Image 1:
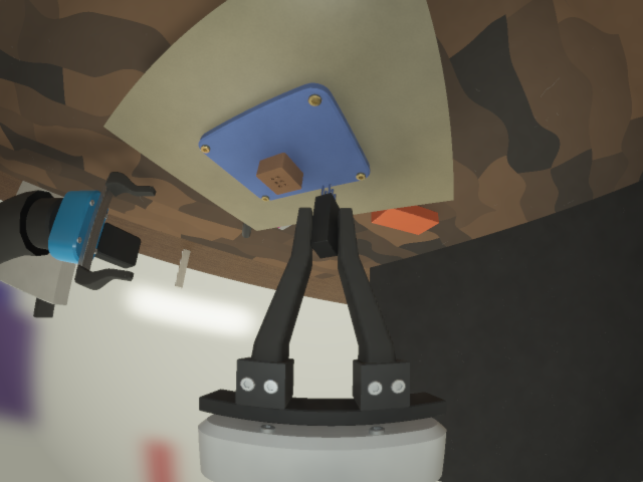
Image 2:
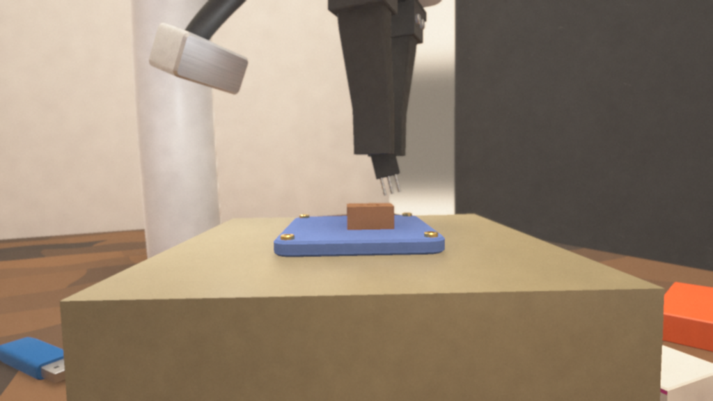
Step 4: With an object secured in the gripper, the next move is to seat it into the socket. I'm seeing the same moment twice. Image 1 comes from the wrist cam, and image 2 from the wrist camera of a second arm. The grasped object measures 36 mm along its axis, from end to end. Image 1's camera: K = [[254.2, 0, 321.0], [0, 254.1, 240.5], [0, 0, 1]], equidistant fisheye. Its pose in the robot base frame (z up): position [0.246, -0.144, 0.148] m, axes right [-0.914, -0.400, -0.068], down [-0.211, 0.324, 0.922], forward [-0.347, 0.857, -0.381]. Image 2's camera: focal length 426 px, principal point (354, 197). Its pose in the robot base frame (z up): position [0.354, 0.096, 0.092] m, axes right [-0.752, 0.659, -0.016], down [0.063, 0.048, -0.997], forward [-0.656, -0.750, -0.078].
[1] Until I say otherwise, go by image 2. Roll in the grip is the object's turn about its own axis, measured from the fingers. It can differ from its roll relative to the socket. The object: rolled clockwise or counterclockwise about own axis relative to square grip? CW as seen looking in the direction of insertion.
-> counterclockwise
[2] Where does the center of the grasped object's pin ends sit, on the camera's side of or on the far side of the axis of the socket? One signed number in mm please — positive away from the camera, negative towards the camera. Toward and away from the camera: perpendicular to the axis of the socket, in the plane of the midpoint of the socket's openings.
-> 23.5
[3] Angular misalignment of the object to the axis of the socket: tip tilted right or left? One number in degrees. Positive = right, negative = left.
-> 13
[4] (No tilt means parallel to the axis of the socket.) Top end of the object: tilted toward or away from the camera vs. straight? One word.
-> away
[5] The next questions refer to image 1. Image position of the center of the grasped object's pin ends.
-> (329, 190)
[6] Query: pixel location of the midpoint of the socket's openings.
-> (279, 182)
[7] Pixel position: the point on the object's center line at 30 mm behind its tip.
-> (324, 238)
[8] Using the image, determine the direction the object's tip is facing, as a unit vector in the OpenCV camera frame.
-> [0.08, -0.80, 0.59]
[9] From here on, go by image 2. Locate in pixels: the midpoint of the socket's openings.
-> (369, 204)
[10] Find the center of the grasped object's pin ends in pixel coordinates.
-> (392, 193)
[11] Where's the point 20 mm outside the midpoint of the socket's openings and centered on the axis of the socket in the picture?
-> (369, 158)
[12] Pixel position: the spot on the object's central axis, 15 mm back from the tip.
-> (384, 163)
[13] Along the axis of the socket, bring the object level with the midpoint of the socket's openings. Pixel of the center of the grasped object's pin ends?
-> (392, 199)
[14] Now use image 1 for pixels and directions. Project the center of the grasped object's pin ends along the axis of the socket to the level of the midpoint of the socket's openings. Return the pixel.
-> (329, 185)
